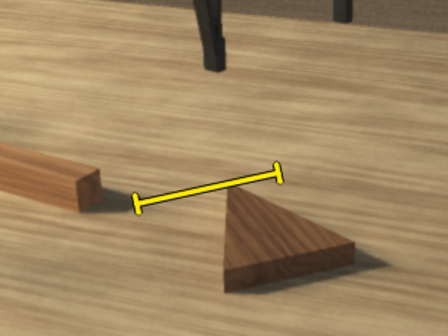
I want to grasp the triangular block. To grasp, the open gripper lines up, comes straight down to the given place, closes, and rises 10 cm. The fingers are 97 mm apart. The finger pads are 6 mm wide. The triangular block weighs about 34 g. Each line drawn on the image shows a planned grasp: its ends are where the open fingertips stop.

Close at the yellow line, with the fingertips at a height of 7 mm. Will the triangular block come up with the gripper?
No
